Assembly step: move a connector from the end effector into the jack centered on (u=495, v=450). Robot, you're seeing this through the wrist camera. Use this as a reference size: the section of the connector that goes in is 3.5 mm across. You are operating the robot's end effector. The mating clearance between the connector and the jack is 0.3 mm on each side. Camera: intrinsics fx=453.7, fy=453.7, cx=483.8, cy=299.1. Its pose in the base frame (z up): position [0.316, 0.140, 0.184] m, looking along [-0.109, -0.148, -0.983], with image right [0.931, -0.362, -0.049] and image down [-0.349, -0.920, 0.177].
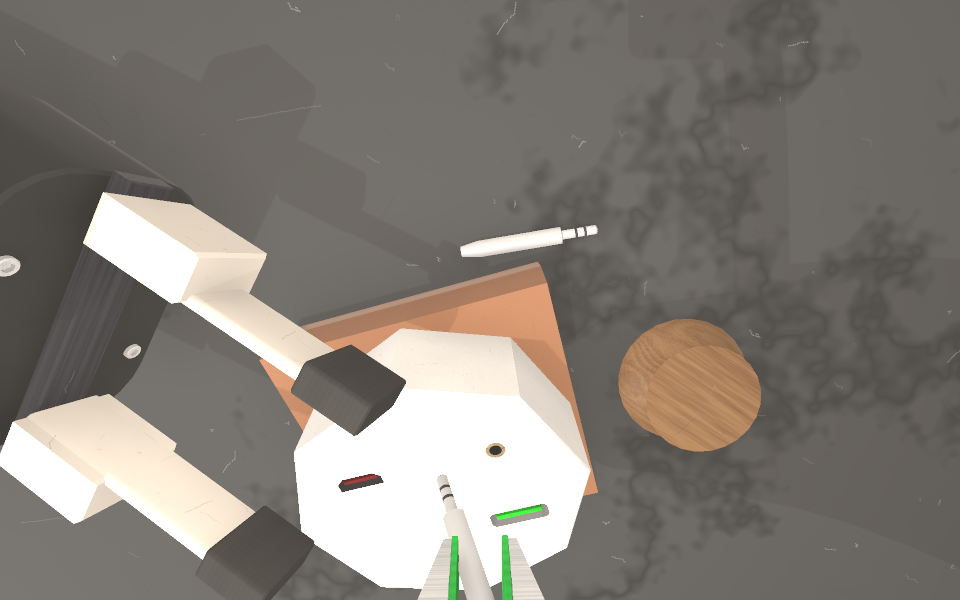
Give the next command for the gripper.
Swing the connector's tail end 18° left and 5° towards the camera, pivoting on its tip. Move the connector 17.1 mm right and 10.8 mm towards the camera. Then push it straight in.
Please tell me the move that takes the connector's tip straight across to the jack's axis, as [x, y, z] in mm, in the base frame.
[19.8, 3.3, 1.6]
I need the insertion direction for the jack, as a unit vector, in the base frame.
[0.03, 0.30, -0.95]
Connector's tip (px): [441, 477]
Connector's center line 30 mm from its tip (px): [470, 568]
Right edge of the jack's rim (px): [501, 450]
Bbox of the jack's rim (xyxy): [489, 445, 501, 454]
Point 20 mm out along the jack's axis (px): [499, 505]
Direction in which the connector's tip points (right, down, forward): [-0.34, -0.49, 0.80]
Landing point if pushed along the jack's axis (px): [441, 475]
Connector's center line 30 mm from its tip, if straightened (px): [435, 569]
